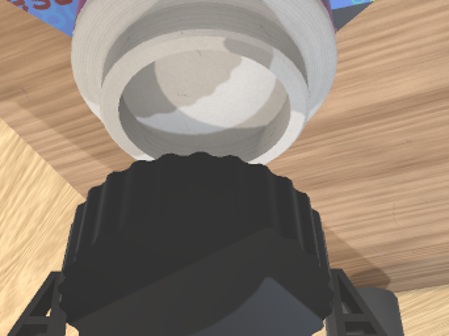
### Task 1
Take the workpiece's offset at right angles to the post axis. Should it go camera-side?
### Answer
Yes.

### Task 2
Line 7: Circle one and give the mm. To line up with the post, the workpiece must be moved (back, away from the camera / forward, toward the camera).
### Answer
Forward, toward the camera, 6.6 mm

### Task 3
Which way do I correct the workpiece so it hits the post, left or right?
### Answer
right

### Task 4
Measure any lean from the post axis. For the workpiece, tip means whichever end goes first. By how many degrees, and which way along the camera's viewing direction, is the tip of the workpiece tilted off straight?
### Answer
11° away from the camera

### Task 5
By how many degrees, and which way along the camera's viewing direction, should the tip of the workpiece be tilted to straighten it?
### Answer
11° toward the camera
